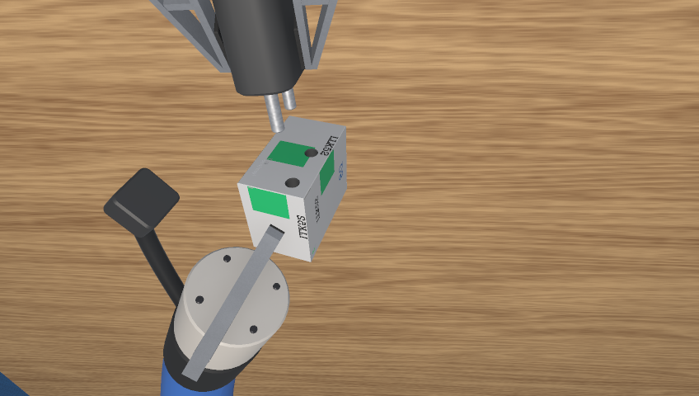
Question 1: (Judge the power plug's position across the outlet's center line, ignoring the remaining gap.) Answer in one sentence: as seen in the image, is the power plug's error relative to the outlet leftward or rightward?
Its error is leftward.

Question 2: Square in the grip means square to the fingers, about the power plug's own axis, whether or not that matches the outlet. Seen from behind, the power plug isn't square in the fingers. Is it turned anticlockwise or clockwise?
clockwise

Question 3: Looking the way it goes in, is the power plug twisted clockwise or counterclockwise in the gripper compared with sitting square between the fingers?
It's twisted clockwise in the gripper.

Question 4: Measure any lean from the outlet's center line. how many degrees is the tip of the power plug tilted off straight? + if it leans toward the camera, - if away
+11°

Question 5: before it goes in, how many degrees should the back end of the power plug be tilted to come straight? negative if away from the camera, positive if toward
+11°

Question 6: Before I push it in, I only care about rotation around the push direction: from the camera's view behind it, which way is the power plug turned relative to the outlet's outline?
Counterclockwise

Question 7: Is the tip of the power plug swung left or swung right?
It's swung right.

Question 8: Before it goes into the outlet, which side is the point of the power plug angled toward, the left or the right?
It's angled toward the right.

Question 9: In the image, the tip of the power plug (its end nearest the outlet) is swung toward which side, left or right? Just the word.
right
